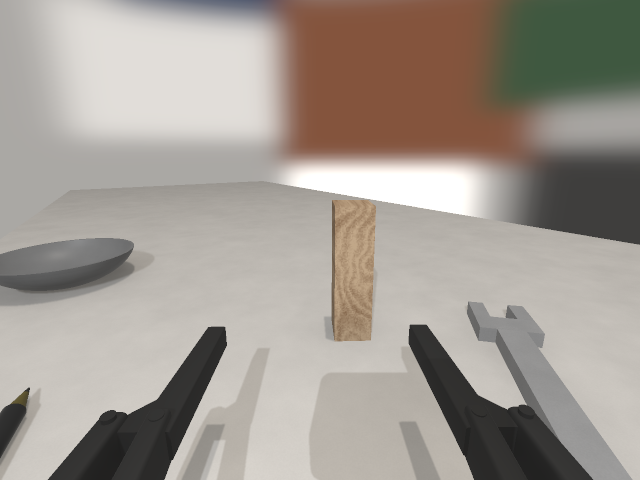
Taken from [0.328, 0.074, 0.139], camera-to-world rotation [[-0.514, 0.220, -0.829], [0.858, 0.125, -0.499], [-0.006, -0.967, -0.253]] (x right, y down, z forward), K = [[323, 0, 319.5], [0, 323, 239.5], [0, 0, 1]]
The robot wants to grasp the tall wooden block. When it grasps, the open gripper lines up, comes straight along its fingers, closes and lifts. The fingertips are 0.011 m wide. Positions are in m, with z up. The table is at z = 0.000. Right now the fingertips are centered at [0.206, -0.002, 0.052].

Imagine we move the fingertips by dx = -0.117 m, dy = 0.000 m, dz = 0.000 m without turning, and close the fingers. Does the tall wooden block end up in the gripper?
No.

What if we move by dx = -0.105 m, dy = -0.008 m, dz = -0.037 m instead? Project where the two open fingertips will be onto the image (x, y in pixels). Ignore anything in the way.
[320, 313] and [432, 311]

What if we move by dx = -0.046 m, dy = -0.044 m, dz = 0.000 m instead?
[231, 287] and [364, 285]
